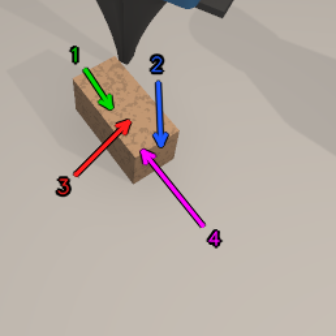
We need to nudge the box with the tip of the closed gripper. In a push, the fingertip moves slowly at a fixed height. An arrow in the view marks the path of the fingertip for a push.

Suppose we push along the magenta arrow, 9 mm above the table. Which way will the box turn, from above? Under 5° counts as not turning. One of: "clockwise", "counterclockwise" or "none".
none
